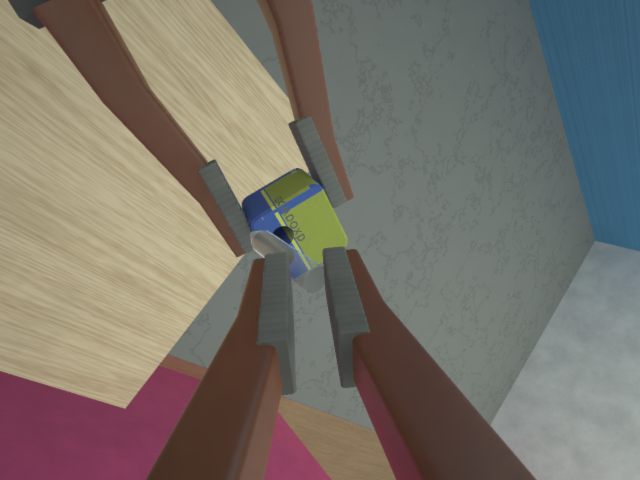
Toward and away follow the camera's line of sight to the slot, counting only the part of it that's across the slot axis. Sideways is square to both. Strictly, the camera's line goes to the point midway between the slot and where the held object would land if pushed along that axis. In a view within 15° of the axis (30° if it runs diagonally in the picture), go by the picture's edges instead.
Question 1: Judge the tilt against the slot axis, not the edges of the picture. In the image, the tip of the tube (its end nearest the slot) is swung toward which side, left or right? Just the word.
left
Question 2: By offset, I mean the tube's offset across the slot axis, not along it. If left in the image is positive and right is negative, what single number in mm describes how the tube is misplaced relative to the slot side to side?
+10.0 mm
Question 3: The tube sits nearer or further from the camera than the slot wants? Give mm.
Nearer, 9.3 mm.
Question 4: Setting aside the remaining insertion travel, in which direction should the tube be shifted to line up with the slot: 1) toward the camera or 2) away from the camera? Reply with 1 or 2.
2
